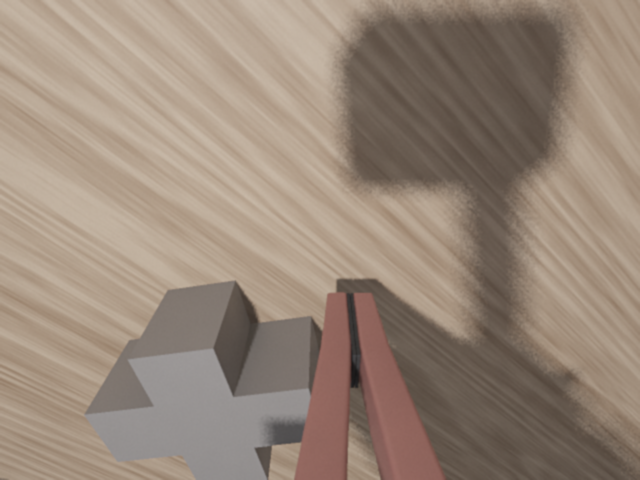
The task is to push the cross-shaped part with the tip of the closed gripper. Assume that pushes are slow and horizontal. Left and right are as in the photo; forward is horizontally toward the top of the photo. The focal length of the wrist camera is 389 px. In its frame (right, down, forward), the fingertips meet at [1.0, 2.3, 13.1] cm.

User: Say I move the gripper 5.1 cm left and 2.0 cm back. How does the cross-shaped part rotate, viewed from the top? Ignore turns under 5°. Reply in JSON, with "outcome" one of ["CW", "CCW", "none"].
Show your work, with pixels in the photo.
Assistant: The push goes from [349, 308] to [205, 352].
In the photo, it goes mostly left.
The center of mass is at [217, 386]. Projected to the push's height, it's at [218, 382].
The push's line passes above the center of mass.
Pushing left, above the center of mass, turns it counterclockwise.
Answer: {"outcome": "CCW"}
